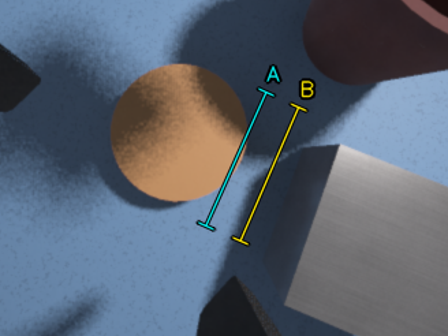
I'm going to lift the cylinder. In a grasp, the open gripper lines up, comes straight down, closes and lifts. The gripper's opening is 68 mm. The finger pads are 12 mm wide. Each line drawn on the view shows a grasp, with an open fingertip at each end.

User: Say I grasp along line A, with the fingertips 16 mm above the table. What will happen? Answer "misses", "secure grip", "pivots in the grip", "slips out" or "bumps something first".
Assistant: slips out
